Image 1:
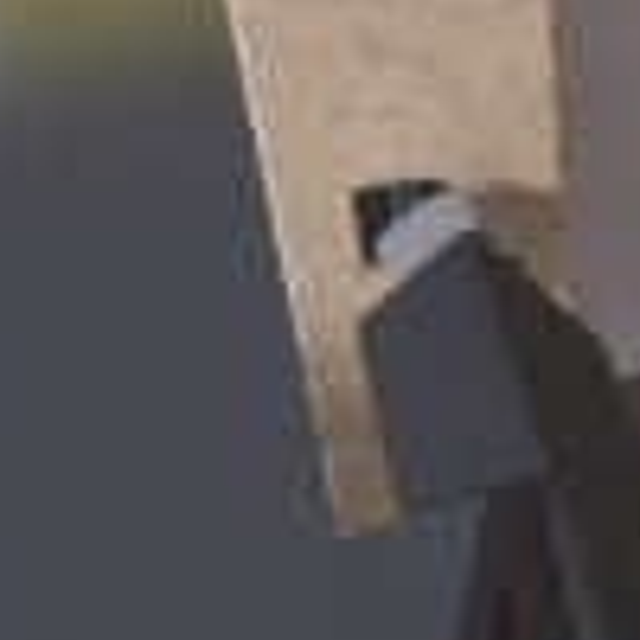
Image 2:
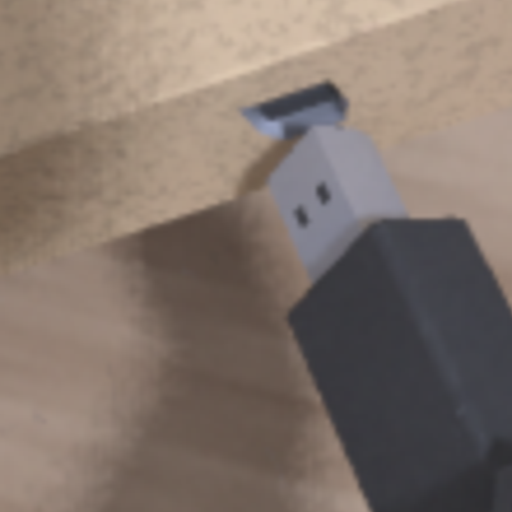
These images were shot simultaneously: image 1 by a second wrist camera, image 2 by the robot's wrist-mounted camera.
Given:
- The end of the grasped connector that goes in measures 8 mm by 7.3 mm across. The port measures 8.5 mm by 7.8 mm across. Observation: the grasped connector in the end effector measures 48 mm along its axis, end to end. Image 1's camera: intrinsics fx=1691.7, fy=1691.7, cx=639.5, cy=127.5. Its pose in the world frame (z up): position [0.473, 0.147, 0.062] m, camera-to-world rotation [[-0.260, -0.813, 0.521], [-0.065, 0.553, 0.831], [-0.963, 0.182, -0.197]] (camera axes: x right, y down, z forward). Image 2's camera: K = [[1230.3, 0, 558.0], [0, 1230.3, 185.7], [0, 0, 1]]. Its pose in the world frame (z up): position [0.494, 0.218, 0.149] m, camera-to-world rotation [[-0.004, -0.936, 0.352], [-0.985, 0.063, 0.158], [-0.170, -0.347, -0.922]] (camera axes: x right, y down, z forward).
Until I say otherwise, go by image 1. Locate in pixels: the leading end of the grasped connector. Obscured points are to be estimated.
[449, 238]

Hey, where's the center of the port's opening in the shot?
[408, 221]

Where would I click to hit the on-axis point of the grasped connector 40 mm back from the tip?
[580, 630]

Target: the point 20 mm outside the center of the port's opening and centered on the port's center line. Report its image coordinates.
[459, 425]

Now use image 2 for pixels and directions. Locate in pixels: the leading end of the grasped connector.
[321, 152]

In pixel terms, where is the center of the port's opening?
[300, 113]

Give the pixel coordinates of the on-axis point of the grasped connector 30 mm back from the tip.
[463, 453]

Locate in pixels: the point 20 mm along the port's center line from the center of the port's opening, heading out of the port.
[346, 324]

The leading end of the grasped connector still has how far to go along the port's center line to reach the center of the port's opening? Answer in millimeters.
3.0 mm

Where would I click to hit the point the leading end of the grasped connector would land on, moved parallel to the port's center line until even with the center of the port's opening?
[314, 123]

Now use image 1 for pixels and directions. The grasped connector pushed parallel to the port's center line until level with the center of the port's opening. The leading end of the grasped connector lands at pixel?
[441, 211]

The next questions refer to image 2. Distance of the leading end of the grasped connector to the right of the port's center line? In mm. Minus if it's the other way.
1.0

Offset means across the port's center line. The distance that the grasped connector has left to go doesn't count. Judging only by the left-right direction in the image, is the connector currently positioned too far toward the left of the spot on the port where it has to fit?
No

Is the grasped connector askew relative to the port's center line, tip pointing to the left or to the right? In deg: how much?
left, 11 degrees

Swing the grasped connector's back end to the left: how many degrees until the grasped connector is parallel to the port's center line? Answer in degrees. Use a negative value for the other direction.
11

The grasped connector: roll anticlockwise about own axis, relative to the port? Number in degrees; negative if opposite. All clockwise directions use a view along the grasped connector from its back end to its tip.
35

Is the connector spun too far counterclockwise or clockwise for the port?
Counterclockwise

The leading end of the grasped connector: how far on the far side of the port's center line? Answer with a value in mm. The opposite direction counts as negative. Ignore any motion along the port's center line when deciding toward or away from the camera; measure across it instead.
2.4

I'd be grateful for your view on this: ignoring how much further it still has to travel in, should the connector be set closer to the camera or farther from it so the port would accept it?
closer

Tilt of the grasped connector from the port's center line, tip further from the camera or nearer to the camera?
further

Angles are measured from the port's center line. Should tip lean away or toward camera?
toward

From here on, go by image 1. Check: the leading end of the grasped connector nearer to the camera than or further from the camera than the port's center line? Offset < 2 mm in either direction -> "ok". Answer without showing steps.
ok

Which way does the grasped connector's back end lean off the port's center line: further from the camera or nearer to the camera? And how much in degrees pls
nearer, 11 degrees

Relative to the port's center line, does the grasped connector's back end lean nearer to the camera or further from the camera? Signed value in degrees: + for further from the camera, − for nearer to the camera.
-11
